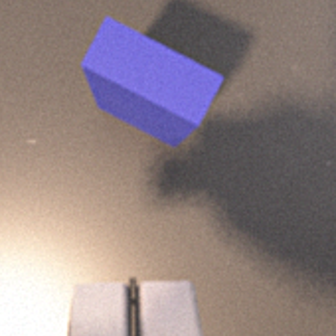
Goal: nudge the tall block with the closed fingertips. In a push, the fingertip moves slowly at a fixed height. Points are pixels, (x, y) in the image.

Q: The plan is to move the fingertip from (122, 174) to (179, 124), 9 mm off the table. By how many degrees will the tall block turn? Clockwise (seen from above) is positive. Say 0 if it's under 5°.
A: -37
